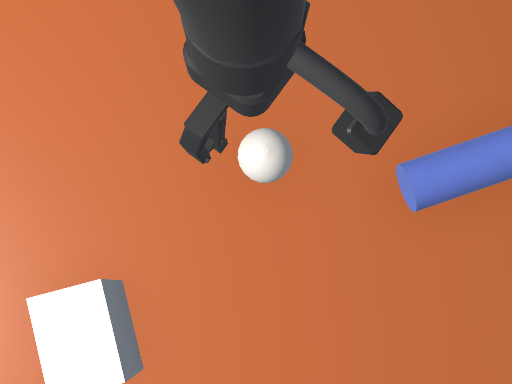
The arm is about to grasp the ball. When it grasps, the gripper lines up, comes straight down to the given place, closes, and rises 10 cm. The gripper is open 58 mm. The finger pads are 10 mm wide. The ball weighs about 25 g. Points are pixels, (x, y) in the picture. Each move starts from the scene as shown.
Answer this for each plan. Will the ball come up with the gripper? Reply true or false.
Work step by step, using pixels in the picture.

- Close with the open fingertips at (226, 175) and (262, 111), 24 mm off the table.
Way in: clear.
The fingers overlap it by 14 mm from their tips.
They meet a corner or a slope.
That's too steep for friction to hold.
Answer: false

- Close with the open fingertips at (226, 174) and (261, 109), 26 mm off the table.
Way in: clear.
The fingers overlap it by 12 mm from their tips.
They meet a corner or a slope.
That's too steep for friction to hold.
Answer: false

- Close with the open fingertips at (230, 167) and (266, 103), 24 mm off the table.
Way in: clear.
The fingers overlap it by 14 mm from their tips.
They only catch its edge, so the first finger pushes it aside.
Answer: false
